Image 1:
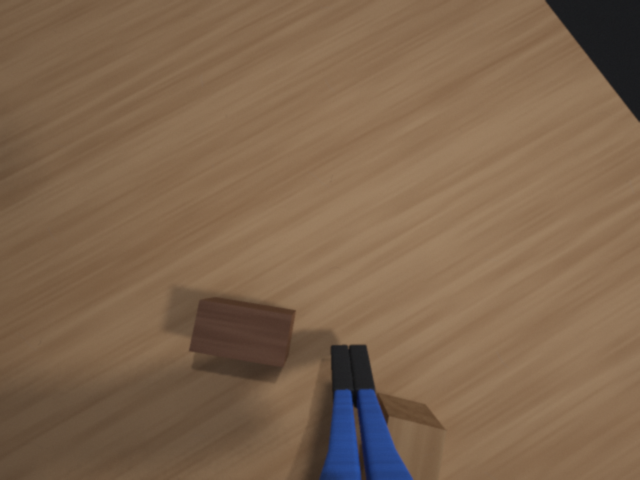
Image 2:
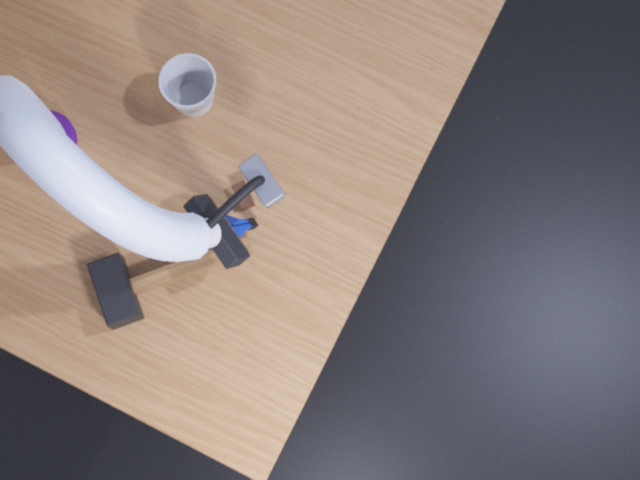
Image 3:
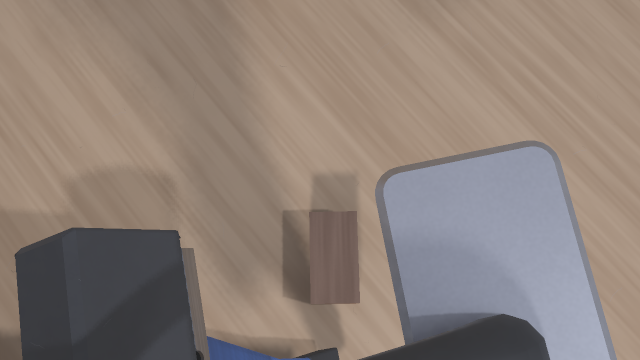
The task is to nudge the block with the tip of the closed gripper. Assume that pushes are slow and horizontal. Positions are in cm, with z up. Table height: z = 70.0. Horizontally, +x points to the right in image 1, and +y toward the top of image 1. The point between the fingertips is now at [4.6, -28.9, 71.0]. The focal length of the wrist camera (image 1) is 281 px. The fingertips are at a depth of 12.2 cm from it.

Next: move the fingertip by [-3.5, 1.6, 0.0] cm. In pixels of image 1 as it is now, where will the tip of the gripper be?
[267, 314]

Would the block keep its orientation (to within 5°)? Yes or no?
No
